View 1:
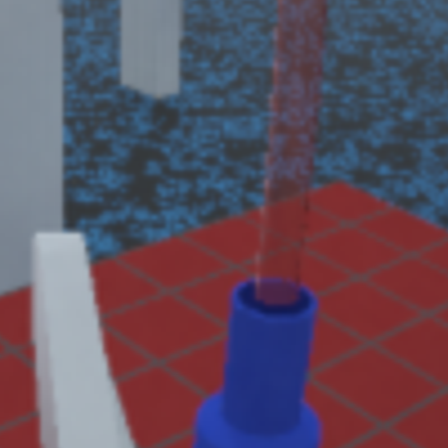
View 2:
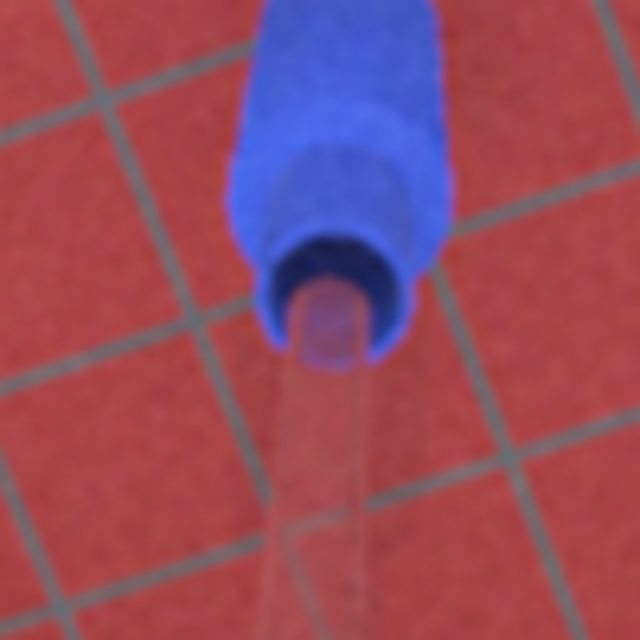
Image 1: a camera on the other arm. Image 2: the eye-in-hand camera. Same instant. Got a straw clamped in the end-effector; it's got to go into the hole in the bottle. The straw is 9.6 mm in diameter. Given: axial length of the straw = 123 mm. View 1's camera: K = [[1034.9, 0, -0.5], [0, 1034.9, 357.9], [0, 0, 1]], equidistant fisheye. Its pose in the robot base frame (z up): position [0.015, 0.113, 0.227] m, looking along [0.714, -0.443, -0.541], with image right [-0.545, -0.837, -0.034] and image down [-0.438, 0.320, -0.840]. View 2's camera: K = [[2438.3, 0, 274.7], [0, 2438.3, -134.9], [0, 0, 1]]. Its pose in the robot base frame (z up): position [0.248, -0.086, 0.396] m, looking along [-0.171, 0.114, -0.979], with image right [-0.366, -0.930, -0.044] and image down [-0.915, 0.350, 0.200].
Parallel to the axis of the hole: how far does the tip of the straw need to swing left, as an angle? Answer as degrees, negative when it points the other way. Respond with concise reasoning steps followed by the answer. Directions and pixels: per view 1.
Tip at (276, 294)
50 mm back along its center line: (297, 74)
If it were straight, that would be at (297, 74)
The difference has a component of 0.0 px left
At about 5.03 px/mm, that's 0.0 / 5.03 = 0.0 mm
Its tail end leans asin(0.0 / 50) = 0° that way
So: 0

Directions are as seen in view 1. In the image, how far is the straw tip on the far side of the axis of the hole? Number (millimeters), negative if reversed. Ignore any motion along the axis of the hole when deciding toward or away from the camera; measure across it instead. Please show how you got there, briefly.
View 1: tip at (276, 294), hole at (274, 297)
View 2: tip at (328, 317), hole at (334, 296)
Let g be the gap along the axis, d the offset away from view 1's camera, and s the offset to the right in view 1
s ≈ 0.3 mm
In view 1 it looks 0.7 mm out along the axis: 0.88 g + 0.48 d = 0.7
In view 2 it looks 2.5 mm out along the axis: 0.37 g - 0.84 d + 0.4 s = 2.5
Solving: g = 1.9 mm, d = -2.0 mm
So: -2.0
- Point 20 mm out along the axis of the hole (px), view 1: (283, 215)
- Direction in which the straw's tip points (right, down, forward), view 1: [0.03, 0.84, 0.54]
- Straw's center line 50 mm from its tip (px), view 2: (317, 506)
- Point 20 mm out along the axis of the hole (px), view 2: (330, 362)
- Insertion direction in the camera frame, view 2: [0.04, -0.20, 0.98]
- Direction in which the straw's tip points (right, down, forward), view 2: [0.04, -0.20, 0.98]
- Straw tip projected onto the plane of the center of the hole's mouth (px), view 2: (329, 311)
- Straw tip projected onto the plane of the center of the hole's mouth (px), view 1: (275, 301)
